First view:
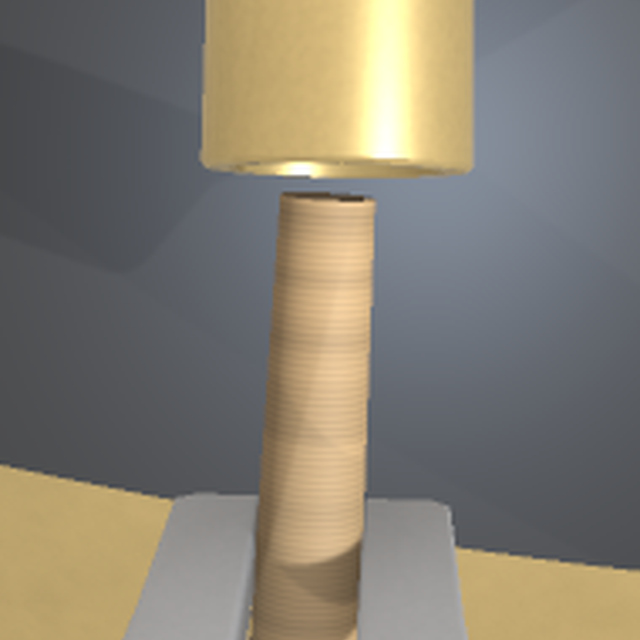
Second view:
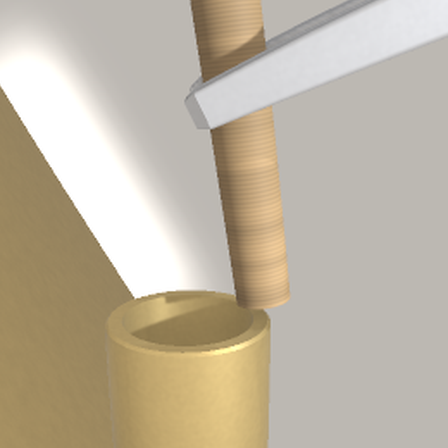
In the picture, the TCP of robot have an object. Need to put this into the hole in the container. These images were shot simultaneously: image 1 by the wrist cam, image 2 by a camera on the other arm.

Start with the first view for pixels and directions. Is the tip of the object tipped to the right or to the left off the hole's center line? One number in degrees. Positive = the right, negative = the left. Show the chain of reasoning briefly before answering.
Tip at [327, 196]
30 mm back along its center line: [306, 594]
If it were straight, that would be at [320, 609]
The difference has a component of 14.3 px to the left
At about 13.75 px/mm, that's 14.3 / 13.75 = 1.0 mm
Its tail end leans asin(1.0 / 30) = 2° that way, so its tip points to the right
Answer: 2
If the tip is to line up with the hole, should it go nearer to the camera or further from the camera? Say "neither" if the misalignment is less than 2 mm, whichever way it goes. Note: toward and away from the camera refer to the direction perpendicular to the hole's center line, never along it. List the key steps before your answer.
The first view: tip at [327, 196], hole at [336, 170]
The second view: tip at [263, 299], hole at [187, 318]
Let g be the gap along the axis, d the offset away from the first view's camera, and s the offset to the right in the first view
s ≈ -0.6 mm
In the first view it looks 1.9 mm out along the axis: 1.0 g + 0.06 d = 1.9
In the second view it looks 9.6 mm across the axis (right is positive): -0.99 d - 0.1 s = 9.6
Solving: g = 2.5 mm, d = -9.6 mm
Answer: further
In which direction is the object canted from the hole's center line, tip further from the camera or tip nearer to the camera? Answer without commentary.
nearer
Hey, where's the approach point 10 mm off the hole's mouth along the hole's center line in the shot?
[334, 299]
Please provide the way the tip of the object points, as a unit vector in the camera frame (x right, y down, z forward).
[0.06, -1.00, 0.04]
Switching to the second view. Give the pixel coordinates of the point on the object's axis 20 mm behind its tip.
[244, 143]
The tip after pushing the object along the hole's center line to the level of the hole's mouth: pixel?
[263, 317]
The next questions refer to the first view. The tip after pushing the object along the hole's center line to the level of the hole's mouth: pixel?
[328, 162]
